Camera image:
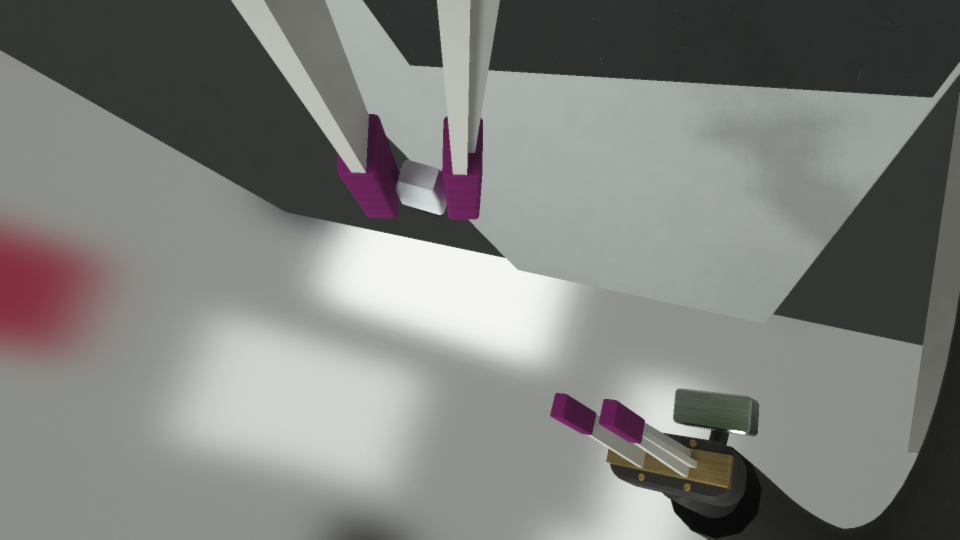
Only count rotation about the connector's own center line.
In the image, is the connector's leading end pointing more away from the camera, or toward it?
Away
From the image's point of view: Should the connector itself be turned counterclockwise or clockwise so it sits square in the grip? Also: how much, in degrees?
16 deg counterclockwise
